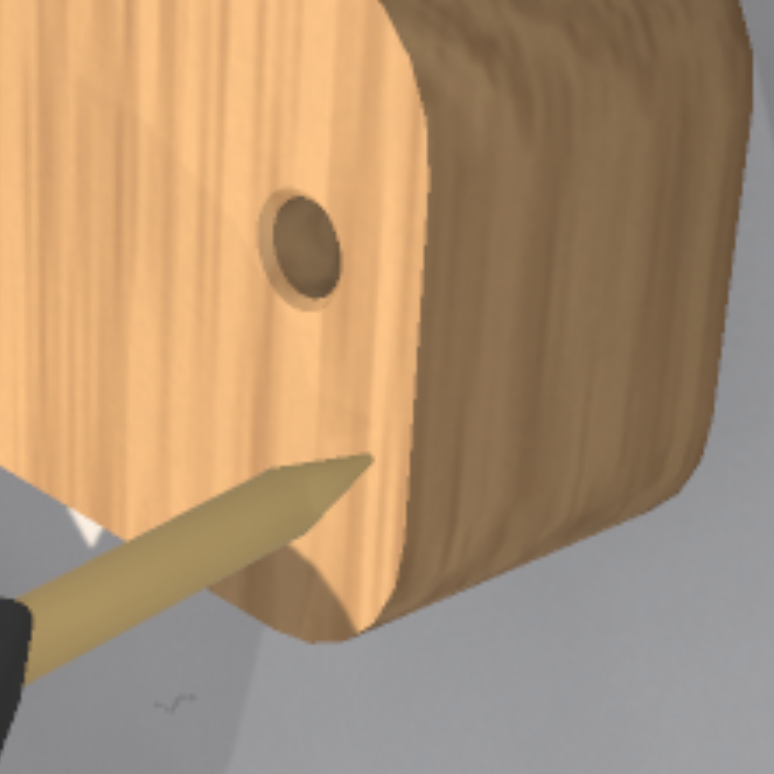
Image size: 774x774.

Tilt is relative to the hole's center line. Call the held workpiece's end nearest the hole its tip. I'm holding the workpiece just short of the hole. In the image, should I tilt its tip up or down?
Down

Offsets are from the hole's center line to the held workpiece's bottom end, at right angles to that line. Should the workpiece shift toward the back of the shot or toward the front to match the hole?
Toward the back

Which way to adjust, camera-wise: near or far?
Far.

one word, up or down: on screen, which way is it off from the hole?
down

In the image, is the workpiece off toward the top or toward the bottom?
Bottom

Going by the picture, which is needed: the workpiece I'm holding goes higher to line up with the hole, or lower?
higher

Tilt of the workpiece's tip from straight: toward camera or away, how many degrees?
Toward, 5°
